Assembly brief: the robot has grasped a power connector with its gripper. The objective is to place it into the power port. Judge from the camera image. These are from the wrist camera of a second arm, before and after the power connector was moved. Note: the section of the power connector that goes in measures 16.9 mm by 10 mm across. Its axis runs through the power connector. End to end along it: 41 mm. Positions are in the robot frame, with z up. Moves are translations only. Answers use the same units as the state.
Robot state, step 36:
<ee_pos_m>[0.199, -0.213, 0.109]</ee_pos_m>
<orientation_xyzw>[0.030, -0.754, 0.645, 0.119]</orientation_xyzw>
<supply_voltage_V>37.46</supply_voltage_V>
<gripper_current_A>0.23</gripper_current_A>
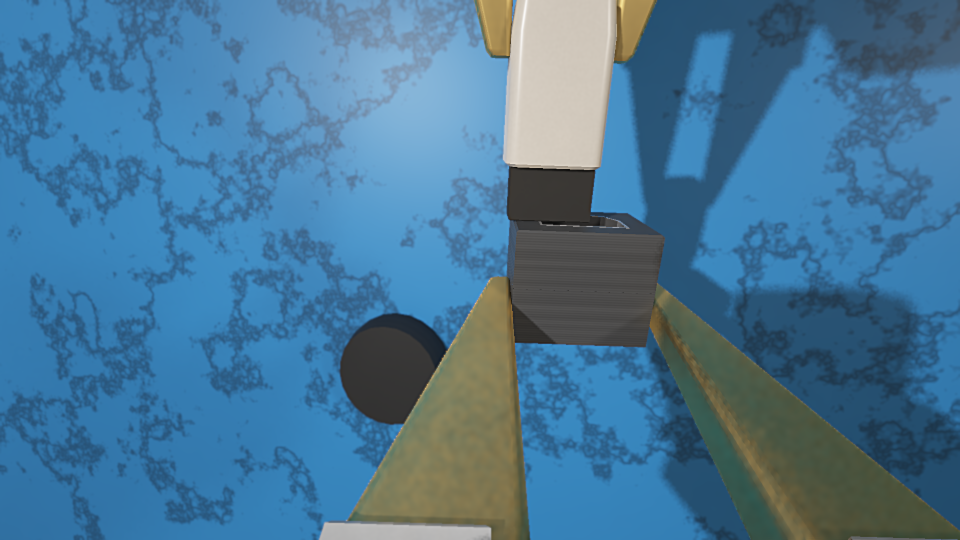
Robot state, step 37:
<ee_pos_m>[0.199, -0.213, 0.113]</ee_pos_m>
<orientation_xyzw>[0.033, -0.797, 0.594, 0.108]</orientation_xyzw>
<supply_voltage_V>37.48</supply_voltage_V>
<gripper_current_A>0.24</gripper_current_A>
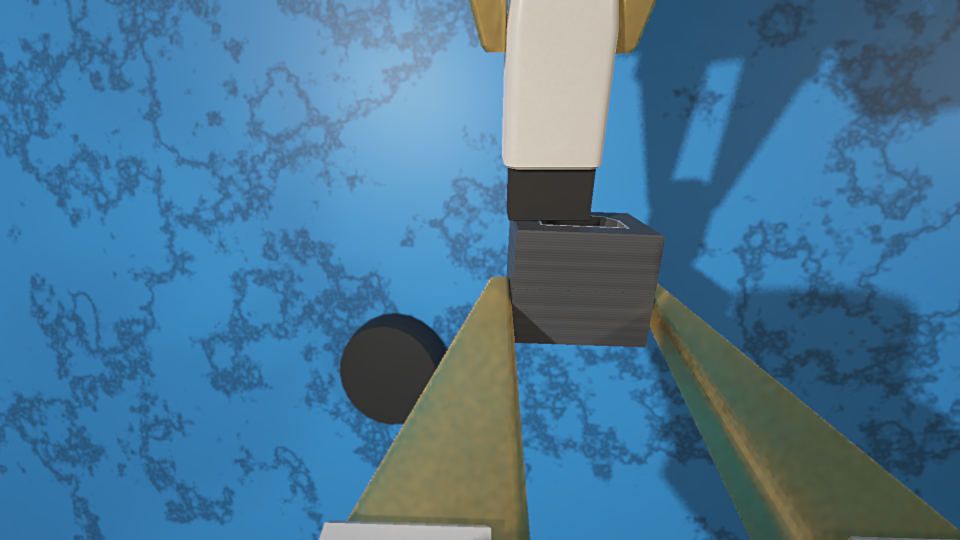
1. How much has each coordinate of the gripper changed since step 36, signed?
[0.000, 0.000, 0.004]
